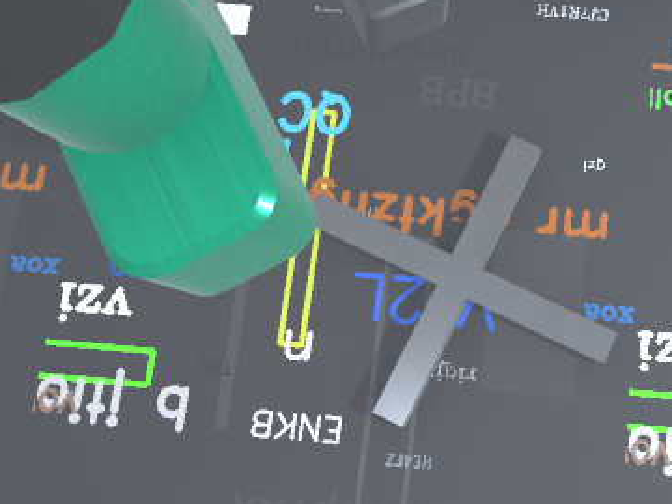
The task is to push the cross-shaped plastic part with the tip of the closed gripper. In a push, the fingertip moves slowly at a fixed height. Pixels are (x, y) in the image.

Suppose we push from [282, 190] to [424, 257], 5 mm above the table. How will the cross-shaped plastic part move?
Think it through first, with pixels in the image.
In the image, it goes mostly right.
The center of mass is at [460, 277].
The push's line passes through the center of mass.
Pushing right, through the center of mass, slides it with almost no turn.
Answer: It slides along with almost no turn.
